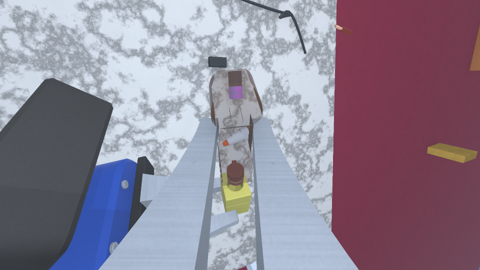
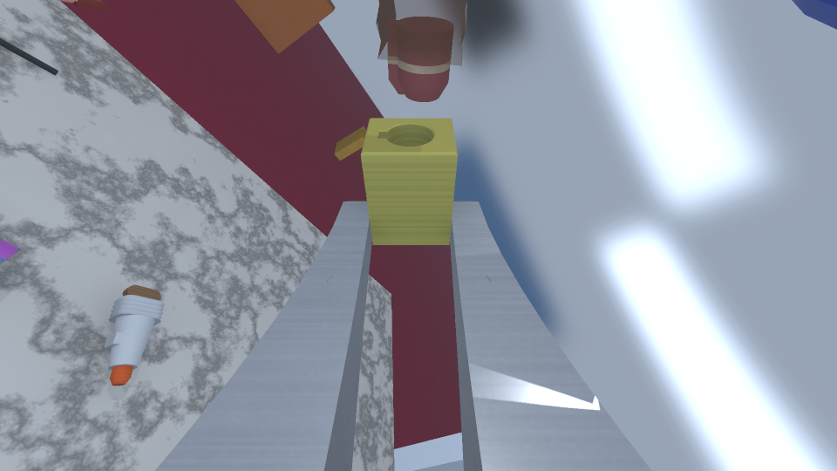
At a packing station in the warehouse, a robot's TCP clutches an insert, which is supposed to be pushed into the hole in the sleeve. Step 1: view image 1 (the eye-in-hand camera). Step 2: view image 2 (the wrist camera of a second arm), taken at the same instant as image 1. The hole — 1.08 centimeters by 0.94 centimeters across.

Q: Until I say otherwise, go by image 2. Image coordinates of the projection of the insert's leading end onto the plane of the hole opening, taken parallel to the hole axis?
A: (422, 135)

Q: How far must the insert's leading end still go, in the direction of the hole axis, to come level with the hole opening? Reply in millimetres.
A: 7.8 mm

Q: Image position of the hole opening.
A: (409, 133)

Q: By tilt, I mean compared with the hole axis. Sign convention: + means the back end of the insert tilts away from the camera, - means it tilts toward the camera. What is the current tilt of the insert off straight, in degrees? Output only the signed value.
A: -3

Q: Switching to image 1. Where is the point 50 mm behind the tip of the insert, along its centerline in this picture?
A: (234, 110)

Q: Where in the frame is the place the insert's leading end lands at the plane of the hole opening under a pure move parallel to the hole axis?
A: (235, 187)

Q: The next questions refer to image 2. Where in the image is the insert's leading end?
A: (422, 94)

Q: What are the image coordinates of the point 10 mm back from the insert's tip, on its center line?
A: (425, 30)

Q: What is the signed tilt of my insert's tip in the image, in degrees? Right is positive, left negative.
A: -2°

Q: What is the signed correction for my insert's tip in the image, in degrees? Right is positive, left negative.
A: 2°

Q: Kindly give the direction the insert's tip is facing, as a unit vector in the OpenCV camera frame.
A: [-0.04, 0.69, 0.73]

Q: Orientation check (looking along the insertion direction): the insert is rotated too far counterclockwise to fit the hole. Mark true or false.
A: False

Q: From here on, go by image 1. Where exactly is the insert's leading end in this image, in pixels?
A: (235, 180)

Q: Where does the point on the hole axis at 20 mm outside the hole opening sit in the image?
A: (236, 163)

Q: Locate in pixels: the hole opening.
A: (235, 183)

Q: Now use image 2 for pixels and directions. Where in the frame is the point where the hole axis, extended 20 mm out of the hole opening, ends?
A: (407, 11)
